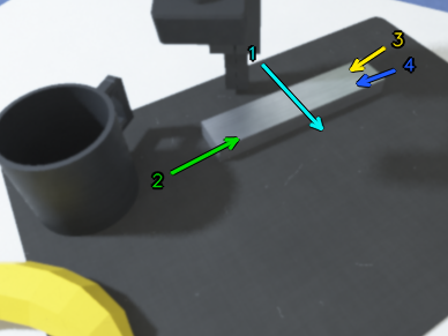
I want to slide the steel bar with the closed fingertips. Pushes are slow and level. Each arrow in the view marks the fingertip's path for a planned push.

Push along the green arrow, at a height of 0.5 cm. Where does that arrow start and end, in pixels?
From (172, 172) to (236, 139)

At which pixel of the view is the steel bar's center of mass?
(297, 105)

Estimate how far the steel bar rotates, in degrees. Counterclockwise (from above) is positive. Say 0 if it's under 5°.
0
